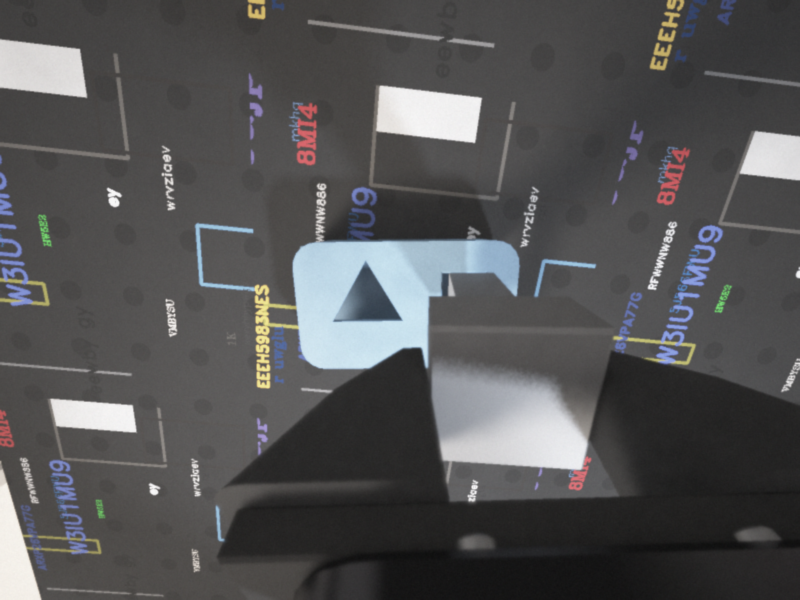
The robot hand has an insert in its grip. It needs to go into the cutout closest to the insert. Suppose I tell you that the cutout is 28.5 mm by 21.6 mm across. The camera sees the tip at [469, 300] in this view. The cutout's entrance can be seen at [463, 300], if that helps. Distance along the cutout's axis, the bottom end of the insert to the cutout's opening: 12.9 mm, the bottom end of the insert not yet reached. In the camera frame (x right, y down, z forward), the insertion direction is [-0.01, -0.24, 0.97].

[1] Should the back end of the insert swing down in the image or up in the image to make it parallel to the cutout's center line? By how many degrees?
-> 4.8° up
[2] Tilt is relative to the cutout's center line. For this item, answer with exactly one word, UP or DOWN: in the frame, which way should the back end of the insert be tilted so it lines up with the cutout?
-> UP
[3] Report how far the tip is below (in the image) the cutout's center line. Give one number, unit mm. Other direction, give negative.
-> -3
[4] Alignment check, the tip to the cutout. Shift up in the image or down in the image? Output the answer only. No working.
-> down
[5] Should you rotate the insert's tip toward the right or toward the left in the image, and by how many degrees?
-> Toward the left, 6.5°
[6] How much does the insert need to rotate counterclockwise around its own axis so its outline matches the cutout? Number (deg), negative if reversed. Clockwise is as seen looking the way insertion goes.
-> -0.9
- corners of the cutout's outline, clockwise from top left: [442, 273], [486, 272], [482, 326], [441, 327]
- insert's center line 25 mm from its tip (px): [478, 321]
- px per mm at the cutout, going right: 2.0
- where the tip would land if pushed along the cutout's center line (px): [463, 294]
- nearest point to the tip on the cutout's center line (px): [469, 307]
